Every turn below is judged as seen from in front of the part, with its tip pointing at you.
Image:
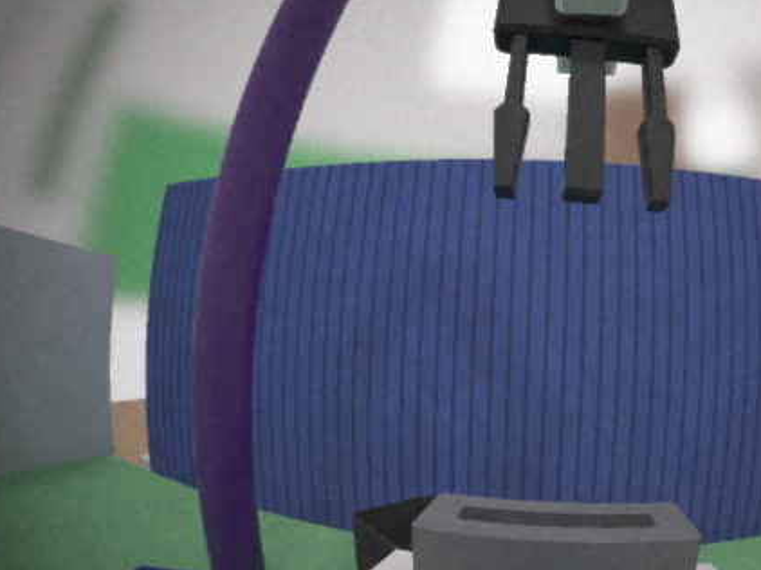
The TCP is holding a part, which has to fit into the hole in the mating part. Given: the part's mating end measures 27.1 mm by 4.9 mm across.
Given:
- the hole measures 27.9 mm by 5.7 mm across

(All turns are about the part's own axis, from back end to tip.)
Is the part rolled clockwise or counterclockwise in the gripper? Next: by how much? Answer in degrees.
Clockwise, 3.2 degrees
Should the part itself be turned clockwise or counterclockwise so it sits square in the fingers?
Counterclockwise
